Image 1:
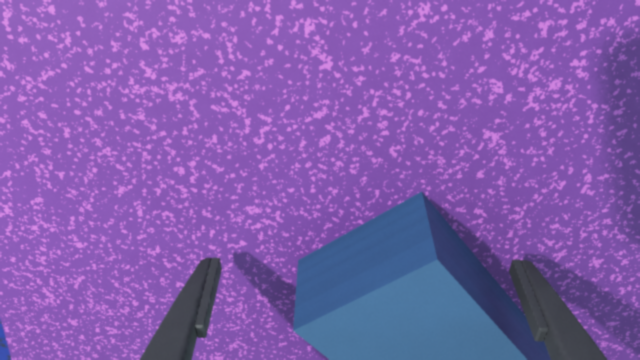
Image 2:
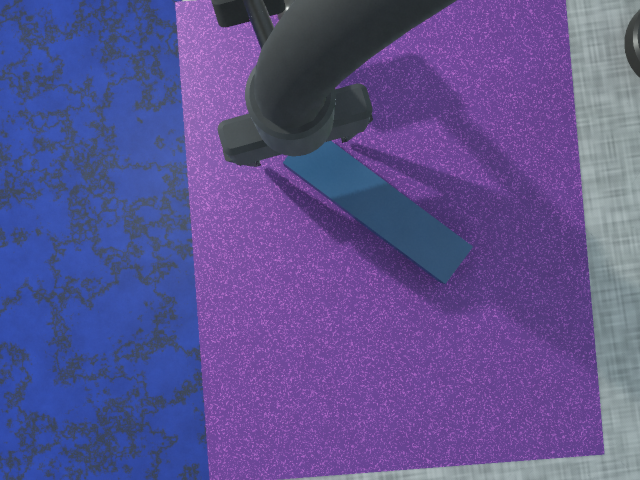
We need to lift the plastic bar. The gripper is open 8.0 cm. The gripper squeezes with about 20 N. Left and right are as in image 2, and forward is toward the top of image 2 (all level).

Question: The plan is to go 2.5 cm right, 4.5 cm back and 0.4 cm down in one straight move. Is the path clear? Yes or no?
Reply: No
